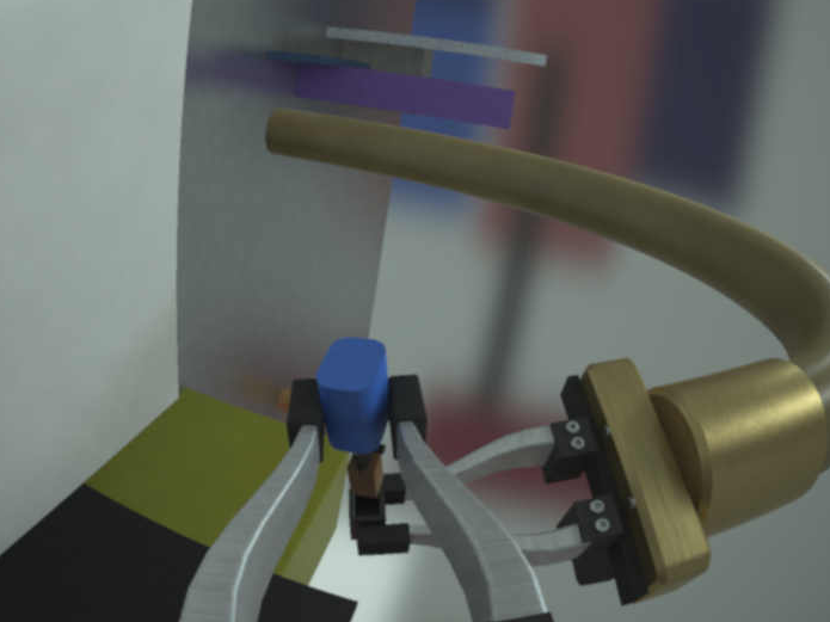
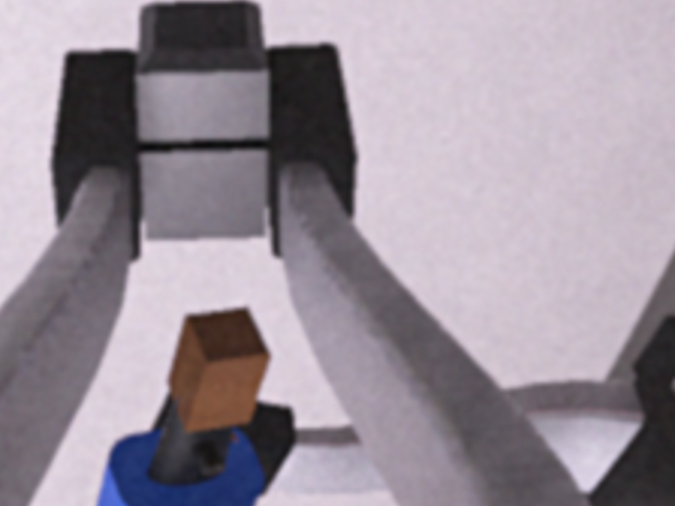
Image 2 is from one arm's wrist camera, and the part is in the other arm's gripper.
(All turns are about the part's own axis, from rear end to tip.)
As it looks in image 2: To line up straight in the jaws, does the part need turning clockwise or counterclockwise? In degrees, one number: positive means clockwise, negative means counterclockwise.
18

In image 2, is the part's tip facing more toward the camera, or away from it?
Toward

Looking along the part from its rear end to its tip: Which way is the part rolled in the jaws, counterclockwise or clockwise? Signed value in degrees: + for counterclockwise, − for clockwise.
-18

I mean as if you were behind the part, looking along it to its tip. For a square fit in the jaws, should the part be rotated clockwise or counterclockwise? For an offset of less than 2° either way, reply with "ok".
Counterclockwise
